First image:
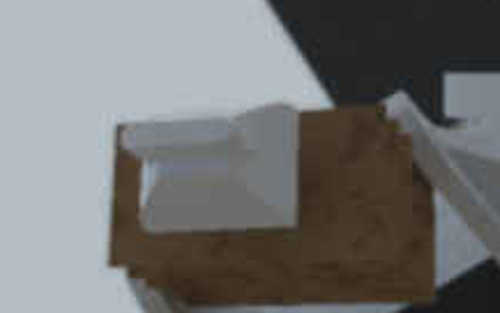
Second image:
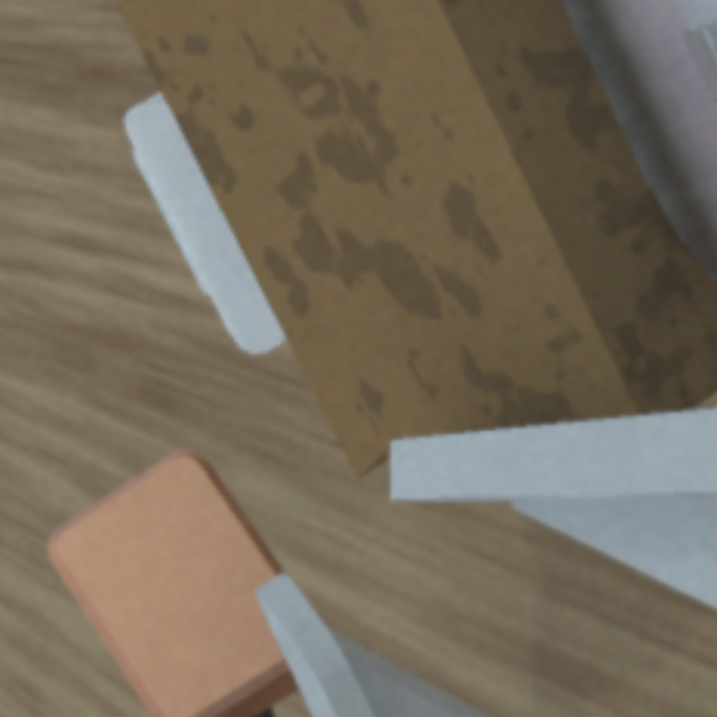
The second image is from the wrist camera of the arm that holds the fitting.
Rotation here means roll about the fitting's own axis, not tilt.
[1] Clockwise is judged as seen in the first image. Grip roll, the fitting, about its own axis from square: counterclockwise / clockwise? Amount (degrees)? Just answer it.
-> Clockwise, 30°
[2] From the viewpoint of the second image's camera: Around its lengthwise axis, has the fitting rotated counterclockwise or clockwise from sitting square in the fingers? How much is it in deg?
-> Counterclockwise, 30°
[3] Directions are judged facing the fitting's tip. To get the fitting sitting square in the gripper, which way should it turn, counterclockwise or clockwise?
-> Counterclockwise
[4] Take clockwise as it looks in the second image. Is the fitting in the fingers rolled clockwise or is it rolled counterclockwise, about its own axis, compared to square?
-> Counterclockwise
